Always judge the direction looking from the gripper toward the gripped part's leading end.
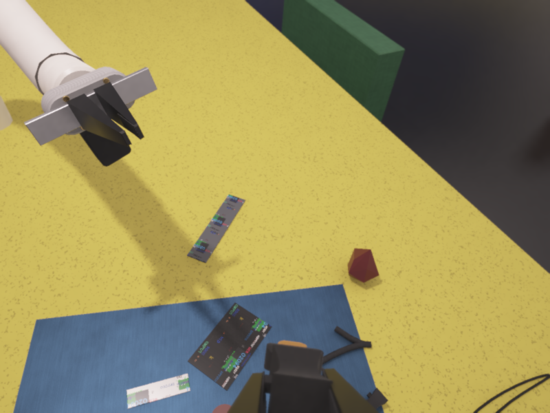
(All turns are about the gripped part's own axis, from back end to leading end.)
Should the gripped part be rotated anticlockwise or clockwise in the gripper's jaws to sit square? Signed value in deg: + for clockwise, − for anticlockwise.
-11
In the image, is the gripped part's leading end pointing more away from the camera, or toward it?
Away
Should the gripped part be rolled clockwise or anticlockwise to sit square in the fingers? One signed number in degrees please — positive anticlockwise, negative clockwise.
+11
